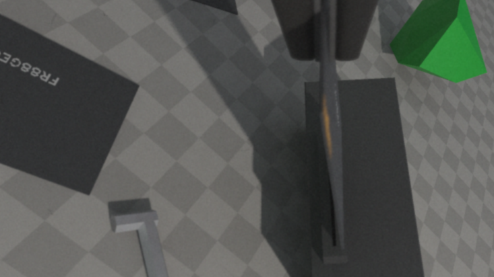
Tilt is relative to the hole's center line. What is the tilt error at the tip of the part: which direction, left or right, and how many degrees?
Right, 3°

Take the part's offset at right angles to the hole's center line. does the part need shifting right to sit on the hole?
no

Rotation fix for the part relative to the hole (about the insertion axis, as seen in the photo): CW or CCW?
CCW

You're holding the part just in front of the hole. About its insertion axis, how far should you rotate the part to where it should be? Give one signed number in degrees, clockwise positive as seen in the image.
-3°

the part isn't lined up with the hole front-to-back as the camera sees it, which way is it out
forward, toward the camera

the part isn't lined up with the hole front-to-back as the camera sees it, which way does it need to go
back, away from the camera
